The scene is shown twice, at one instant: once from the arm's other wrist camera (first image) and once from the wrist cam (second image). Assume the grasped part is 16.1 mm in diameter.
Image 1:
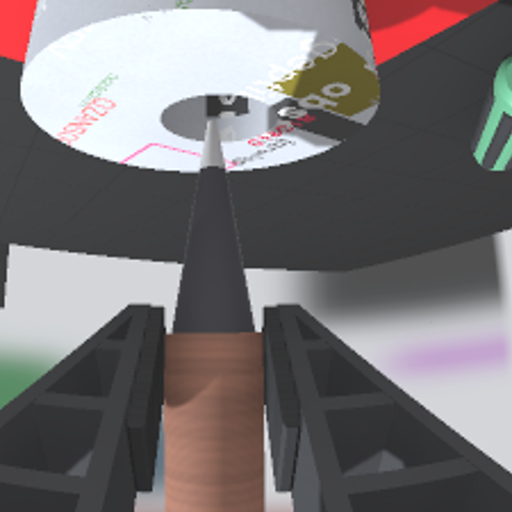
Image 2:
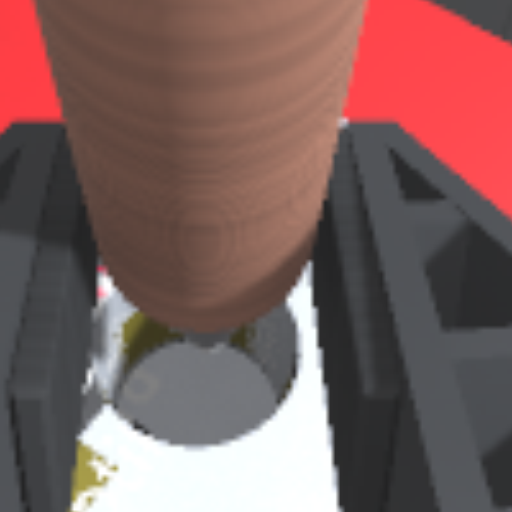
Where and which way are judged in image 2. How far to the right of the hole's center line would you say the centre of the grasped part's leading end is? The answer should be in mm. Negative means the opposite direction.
1

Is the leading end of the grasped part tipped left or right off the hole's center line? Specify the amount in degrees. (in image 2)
0°

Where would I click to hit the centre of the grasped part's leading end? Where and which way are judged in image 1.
(212, 121)

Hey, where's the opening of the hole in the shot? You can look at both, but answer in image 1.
(218, 120)

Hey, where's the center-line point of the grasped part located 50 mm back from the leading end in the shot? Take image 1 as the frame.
(214, 403)

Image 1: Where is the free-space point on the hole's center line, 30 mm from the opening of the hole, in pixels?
(219, 285)

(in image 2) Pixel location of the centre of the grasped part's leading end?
(207, 347)

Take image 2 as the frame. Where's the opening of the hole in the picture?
(195, 348)

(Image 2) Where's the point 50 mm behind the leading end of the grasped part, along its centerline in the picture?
(204, 172)

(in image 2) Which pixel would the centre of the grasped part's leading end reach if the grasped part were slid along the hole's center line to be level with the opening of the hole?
(207, 347)

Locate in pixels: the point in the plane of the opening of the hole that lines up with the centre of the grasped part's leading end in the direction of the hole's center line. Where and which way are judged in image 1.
(212, 121)
